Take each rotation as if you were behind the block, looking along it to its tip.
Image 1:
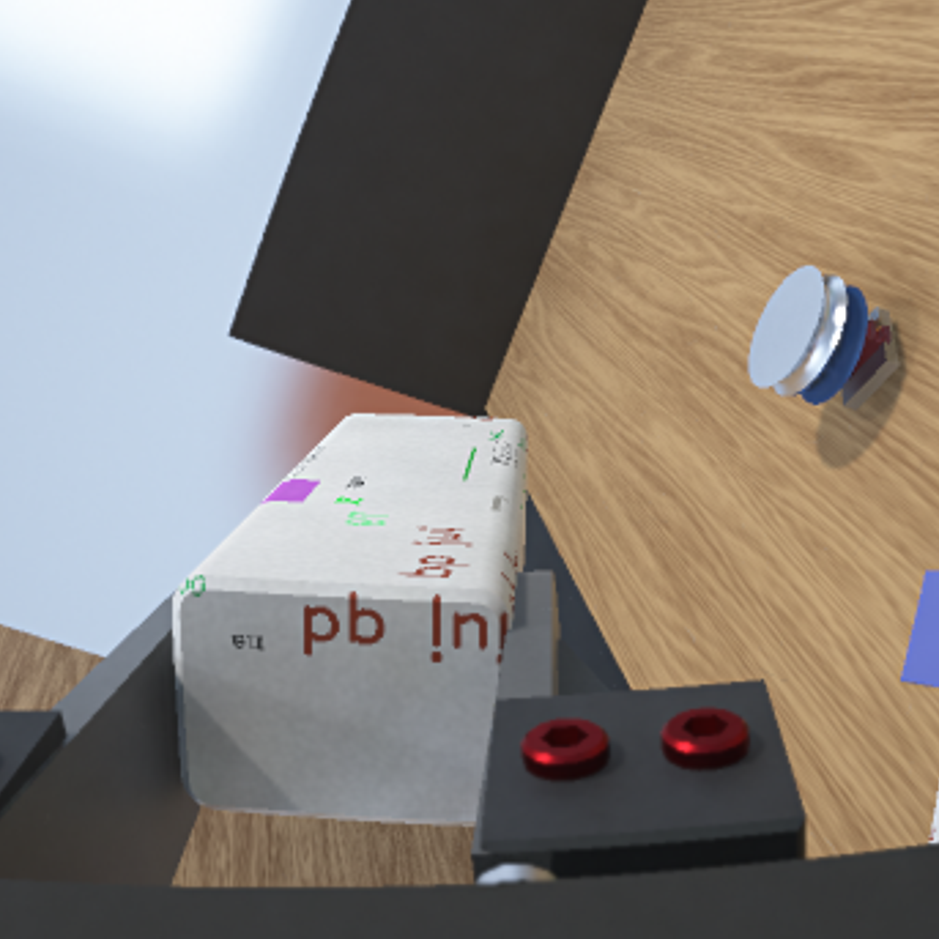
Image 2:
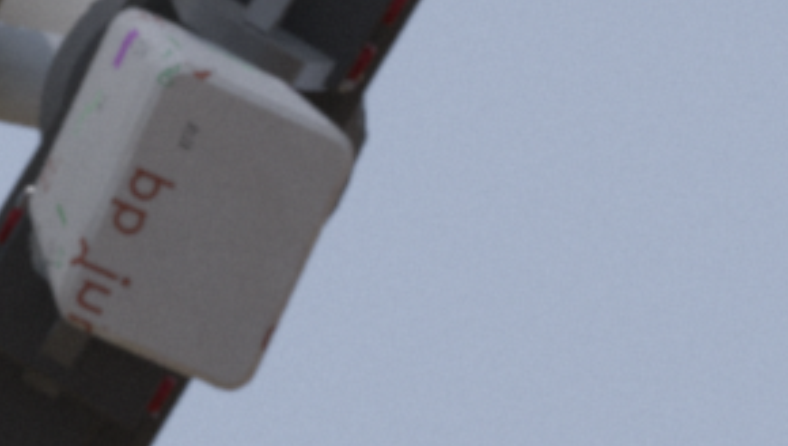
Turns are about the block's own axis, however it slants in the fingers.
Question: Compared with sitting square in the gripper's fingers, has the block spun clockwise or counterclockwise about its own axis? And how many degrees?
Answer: clockwise, 6.3°
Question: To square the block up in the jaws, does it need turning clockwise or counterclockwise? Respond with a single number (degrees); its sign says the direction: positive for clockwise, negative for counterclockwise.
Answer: -6.3
